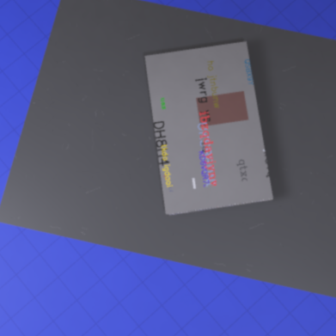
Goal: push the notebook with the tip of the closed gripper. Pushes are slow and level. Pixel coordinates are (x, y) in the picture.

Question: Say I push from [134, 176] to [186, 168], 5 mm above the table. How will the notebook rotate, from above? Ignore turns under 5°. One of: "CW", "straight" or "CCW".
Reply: CCW
